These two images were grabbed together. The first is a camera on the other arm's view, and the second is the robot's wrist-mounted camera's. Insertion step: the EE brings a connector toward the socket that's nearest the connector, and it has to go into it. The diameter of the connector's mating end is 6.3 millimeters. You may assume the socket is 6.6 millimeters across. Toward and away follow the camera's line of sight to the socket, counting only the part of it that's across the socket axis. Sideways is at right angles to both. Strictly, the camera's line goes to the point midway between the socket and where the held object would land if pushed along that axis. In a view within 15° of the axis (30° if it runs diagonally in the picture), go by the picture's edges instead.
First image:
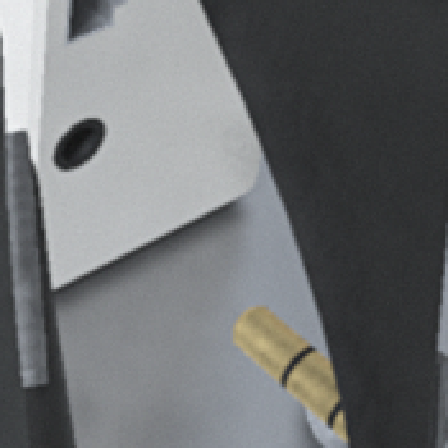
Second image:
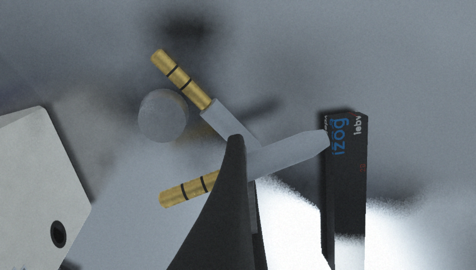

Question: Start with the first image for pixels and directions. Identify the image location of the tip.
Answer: (244, 320)

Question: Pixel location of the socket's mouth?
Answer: (79, 144)

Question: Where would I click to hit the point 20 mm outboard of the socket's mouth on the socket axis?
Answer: (164, 229)

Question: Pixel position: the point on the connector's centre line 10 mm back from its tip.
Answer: (303, 371)

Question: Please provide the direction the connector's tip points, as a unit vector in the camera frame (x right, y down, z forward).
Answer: [-0.60, -0.49, 0.63]

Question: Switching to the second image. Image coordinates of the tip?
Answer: (160, 201)

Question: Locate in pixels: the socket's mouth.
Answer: (58, 234)

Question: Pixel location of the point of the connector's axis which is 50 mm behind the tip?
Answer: (288, 151)

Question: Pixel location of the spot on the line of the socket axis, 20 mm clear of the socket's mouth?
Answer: (114, 217)

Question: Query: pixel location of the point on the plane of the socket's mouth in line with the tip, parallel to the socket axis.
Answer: (60, 231)

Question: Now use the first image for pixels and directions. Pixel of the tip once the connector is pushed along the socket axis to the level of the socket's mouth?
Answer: (78, 153)

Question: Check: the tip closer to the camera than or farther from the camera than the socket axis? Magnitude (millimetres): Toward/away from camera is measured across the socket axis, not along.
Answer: Farther, 2 mm

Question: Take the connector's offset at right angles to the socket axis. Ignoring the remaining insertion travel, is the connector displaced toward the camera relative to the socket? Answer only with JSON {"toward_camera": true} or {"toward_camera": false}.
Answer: {"toward_camera": false}

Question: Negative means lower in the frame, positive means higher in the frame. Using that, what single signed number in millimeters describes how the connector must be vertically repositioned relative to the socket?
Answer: +1 mm

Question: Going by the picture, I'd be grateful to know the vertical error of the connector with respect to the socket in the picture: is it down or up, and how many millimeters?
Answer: Down, 1 mm
